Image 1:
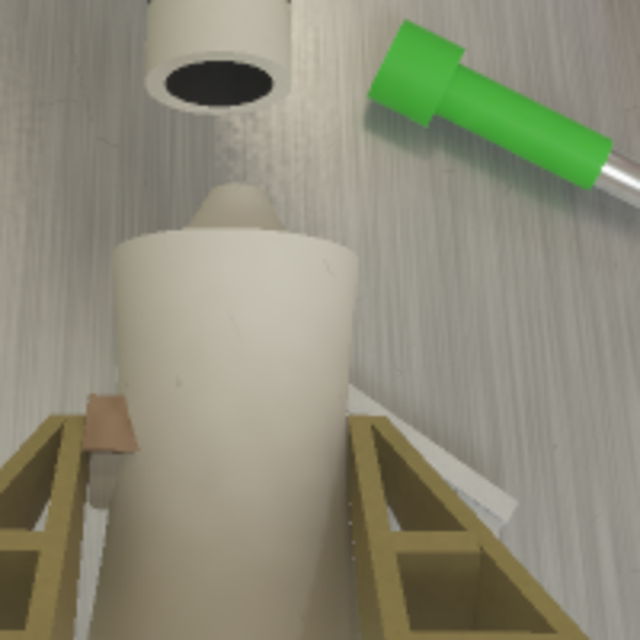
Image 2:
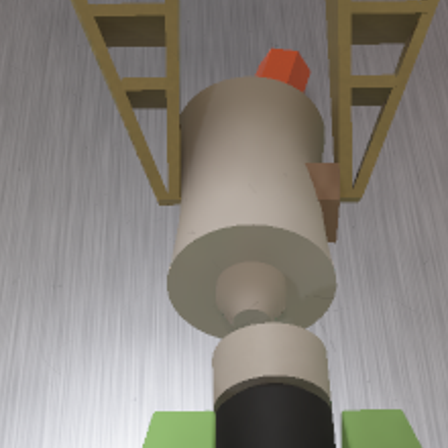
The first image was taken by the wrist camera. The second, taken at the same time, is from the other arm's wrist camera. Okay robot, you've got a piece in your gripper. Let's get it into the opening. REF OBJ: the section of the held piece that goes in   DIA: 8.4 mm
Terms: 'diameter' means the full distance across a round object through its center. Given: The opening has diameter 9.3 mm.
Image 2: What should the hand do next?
Swing the piece's tail end 4.5° toward the viewer, pivoting on its tip. Shift the piece 2 mm to the right and 4 mm toward the viewer. Then slide it straight in.
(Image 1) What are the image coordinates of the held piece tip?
(237, 191)
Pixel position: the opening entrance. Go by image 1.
(219, 84)
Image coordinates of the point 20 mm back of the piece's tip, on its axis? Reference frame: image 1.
(231, 442)
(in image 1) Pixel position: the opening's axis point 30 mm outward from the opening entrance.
(219, 456)
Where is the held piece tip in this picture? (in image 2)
(251, 322)
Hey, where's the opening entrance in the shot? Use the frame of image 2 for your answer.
(269, 358)
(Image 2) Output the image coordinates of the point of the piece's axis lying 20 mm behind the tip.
(250, 206)
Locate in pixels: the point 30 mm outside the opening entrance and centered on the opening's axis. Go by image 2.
(258, 164)
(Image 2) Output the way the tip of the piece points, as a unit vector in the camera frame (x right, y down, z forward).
[-0.01, 0.69, -0.73]
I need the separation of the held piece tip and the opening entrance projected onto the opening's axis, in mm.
8 mm
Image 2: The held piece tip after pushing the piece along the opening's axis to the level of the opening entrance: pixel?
(254, 379)
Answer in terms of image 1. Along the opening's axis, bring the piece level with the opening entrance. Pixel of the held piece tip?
(236, 103)
